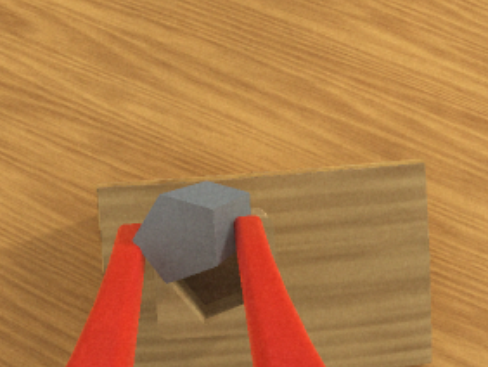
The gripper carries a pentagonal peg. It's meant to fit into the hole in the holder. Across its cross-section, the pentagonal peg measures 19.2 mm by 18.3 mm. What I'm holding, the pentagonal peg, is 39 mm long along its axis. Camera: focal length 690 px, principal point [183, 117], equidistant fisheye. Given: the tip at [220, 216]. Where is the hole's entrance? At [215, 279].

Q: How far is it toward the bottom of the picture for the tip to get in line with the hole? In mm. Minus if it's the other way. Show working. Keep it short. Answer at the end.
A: Tip at [220, 216], hole at [215, 279]
Gap along the axis ≈ 4.9 mm
Pushed straight in, it lands at [220, 214]
Its miss has a component of 64.9 px toward the top of the picture
Scale that way ≈ 3.63 px/mm
Offset = 64.9 / 3.63 = 17.9 mm
Answer: 17.9
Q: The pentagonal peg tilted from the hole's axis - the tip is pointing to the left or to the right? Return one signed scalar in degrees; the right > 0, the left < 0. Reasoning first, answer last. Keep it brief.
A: Tip at [220, 216]
30 mm back along its center line: [189, 232]
If it were straight, that would be at [224, 230]
The difference has a component of 34.8 px to the left
At about 4.53 px/mm, that's 34.8 / 4.53 = 7.7 mm
Its tail end leans asin(7.7 / 30) = 15° that way, so its tip points to the right
Answer: 15
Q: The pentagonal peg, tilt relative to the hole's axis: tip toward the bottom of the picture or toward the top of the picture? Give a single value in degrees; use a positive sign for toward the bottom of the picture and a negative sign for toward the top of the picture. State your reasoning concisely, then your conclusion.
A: Tip at [220, 216]
30 mm back along its center line: [189, 232]
If it were straight, that would be at [224, 230]
The difference has a component of 3.3 px toward the bottom of the picture
At about 4.48 px/mm, that's 3.3 / 4.48 = 0.7 mm
Its tail end leans asin(0.7 / 30) = 1° that way, so its tip points toward the top of the picture
Answer: -1
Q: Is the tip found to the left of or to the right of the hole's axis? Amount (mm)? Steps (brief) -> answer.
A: Tip at [220, 216], hole at [215, 279]
Gap along the axis ≈ 4.9 mm
Pushed straight in, it lands at [220, 214]
Its miss has a component of 3.9 px to the right
Scale that way ≈ 3.69 px/mm
Offset = 3.9 / 3.69 = 1.1 mm
Answer: 1.1 mm right
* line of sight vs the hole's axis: 11°
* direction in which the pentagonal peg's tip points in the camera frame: [0.28, 0.02, 0.96]
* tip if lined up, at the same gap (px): [216, 282]
